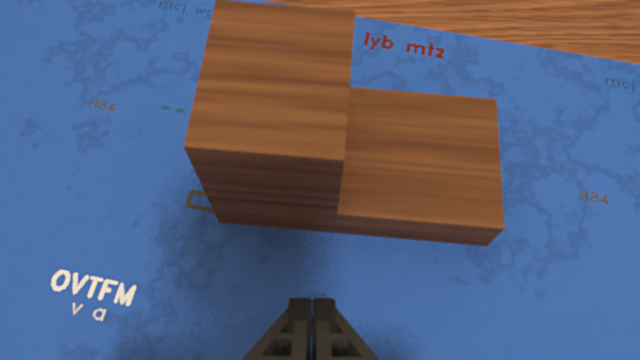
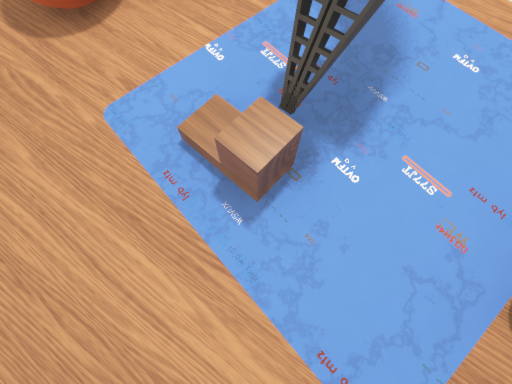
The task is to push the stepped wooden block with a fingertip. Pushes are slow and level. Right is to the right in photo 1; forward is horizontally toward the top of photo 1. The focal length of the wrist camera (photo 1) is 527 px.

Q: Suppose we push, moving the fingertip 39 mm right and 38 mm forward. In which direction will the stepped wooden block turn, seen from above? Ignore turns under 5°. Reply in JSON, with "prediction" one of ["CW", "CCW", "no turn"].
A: {"prediction": "CCW"}
